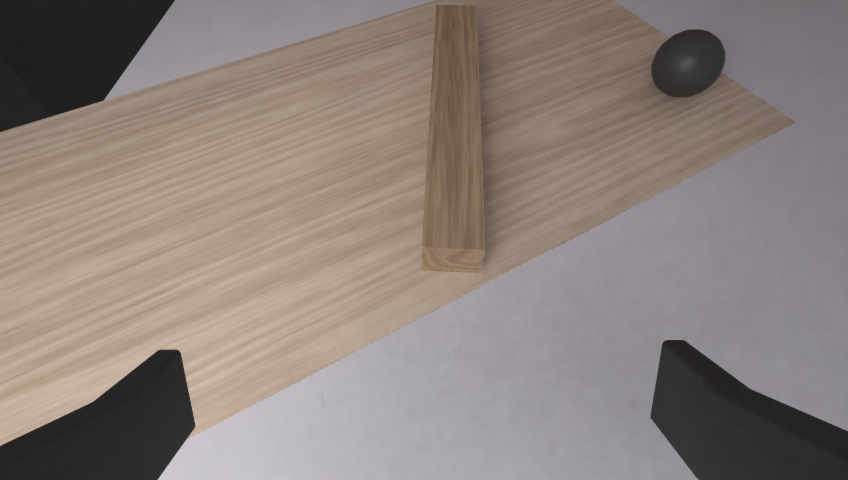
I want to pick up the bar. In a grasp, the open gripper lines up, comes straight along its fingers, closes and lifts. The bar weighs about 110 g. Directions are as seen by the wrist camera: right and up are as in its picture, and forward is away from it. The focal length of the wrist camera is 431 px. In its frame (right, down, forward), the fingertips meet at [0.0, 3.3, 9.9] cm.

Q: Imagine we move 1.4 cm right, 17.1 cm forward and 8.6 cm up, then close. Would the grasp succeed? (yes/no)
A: yes
